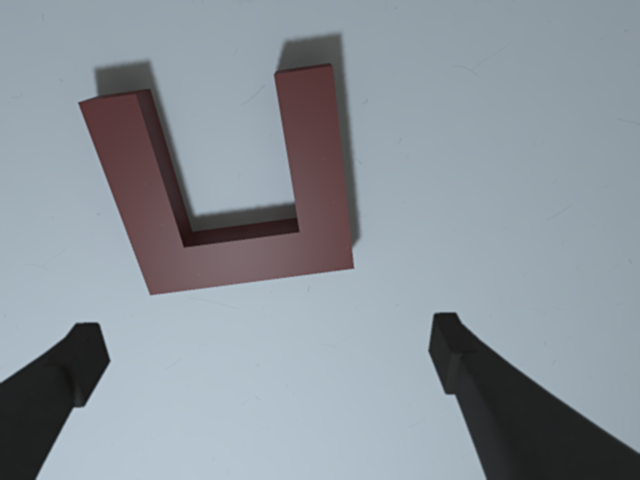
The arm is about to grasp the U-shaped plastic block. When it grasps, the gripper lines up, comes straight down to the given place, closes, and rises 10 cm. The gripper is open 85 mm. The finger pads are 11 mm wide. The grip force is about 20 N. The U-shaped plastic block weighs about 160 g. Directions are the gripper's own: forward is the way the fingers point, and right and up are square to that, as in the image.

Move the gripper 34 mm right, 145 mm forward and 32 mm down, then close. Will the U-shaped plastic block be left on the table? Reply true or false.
true
